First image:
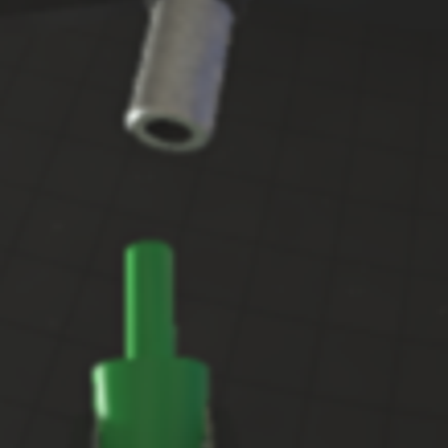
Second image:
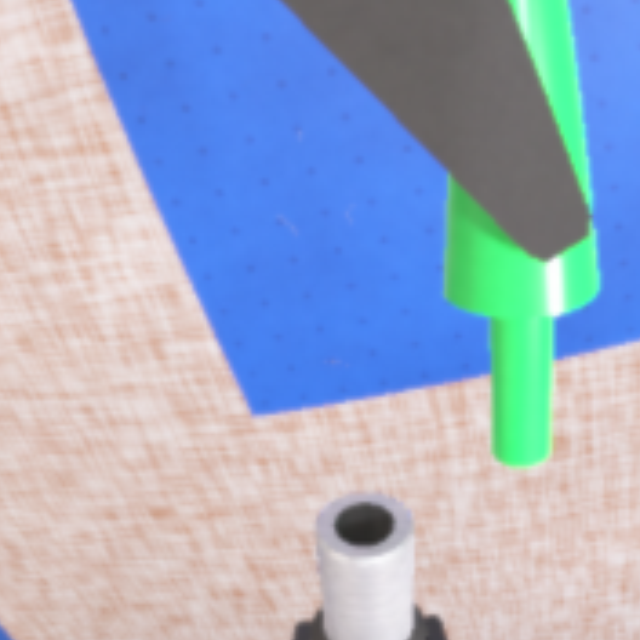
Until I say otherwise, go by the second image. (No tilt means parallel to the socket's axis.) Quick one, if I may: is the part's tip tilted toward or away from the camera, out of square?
Toward
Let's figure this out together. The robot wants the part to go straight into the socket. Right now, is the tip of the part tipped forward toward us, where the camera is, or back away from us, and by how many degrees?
Forward toward us, 12 degrees.
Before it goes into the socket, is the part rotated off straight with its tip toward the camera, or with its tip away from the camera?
It's rotated with its tip toward the camera.
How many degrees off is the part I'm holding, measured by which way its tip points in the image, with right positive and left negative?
3°
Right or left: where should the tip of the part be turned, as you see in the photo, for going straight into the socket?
left
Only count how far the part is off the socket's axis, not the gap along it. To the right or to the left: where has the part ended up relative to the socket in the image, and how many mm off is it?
To the right, 13.6 mm
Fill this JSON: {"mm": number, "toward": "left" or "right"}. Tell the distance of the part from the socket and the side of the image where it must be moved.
{"mm": 13.6, "toward": "left"}
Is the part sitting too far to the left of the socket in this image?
No
